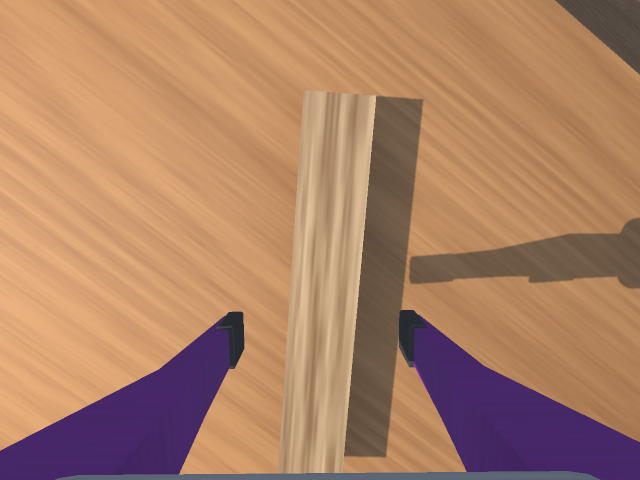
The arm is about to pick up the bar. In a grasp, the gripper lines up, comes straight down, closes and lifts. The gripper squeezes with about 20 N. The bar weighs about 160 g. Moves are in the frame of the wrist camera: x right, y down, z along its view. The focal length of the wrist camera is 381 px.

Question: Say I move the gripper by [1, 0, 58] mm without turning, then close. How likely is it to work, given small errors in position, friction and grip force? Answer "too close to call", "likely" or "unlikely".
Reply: too close to call

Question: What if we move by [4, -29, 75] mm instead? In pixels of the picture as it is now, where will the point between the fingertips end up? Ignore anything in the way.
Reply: [327, 253]

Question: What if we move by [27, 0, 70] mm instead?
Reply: [366, 302]

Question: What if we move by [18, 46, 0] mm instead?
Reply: [364, 440]

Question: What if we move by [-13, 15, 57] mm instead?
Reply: [297, 333]

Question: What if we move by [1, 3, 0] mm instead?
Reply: [323, 338]

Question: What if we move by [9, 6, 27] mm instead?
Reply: [339, 328]

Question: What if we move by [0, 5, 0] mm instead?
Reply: [321, 343]

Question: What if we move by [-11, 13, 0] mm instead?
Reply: [294, 361]
